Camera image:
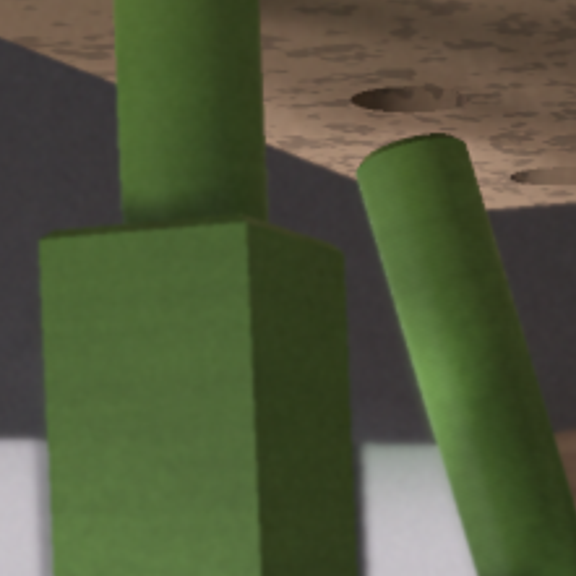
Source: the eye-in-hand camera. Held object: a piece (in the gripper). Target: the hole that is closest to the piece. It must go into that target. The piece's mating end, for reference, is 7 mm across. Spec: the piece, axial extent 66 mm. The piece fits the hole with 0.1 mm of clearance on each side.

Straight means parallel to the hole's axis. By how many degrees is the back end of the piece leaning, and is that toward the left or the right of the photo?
14°, toward the right.
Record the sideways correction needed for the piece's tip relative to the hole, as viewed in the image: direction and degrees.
Right, 14°
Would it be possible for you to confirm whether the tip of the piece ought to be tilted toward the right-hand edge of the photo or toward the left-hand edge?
It ought to be tilted toward the right-hand edge.
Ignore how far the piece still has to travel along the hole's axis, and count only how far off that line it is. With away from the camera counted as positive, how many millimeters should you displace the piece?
1.2 mm
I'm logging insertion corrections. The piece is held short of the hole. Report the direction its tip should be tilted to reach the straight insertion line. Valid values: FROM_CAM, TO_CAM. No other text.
TO_CAM
